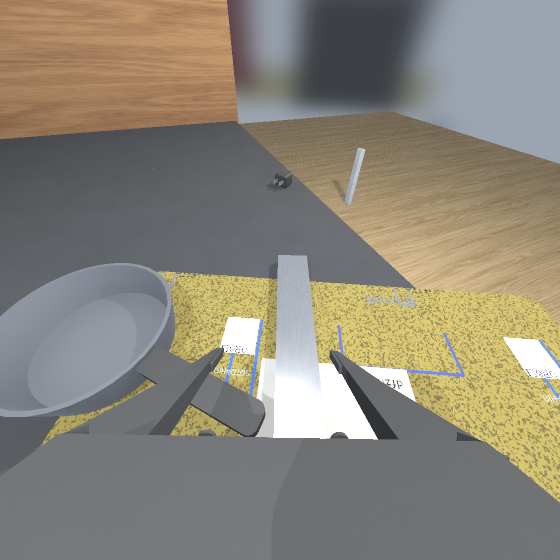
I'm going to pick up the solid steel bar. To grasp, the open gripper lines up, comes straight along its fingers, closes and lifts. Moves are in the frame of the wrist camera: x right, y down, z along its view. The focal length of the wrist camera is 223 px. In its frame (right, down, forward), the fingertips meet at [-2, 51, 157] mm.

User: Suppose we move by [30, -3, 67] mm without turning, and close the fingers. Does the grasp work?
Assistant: Yes

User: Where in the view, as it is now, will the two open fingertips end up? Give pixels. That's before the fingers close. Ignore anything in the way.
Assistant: [271, 327] and [344, 328]

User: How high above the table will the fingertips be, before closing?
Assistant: 10 mm
